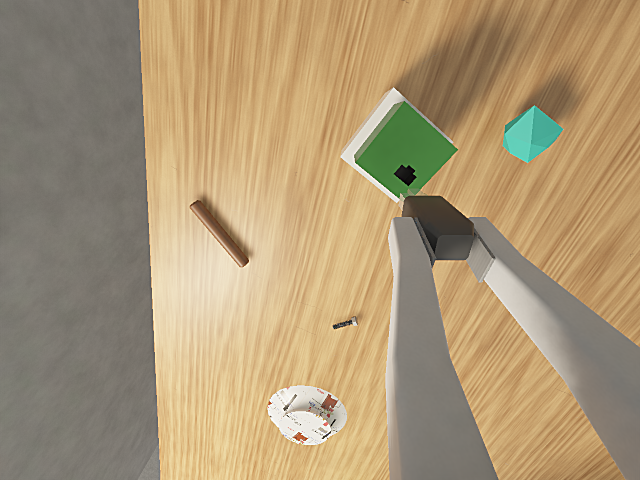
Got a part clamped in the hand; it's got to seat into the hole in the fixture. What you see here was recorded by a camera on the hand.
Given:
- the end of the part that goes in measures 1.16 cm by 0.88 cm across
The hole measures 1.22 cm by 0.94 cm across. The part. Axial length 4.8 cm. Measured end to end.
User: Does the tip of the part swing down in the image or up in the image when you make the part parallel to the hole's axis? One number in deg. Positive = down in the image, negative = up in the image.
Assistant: 4
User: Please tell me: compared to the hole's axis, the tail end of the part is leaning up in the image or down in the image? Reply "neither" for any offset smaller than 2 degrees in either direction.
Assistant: Down
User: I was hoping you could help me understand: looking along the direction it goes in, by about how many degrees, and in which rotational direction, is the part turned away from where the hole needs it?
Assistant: 37° counterclockwise
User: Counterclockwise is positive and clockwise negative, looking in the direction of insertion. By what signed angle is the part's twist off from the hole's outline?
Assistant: +37°
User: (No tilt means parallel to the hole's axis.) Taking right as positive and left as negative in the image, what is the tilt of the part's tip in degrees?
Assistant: -5°
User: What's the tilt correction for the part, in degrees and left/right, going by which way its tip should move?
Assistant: 5° right
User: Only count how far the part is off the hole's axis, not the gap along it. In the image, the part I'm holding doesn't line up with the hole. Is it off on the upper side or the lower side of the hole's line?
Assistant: lower
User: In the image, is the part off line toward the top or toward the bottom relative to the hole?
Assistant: Toward the bottom
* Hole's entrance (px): [405, 175]
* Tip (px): [411, 199]
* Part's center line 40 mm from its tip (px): [444, 237]
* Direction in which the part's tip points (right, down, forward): [0.00, -0.47, 0.88]
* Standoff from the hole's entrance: 37.0 mm
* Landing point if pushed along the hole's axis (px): [398, 182]
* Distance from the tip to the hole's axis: 5.6 mm
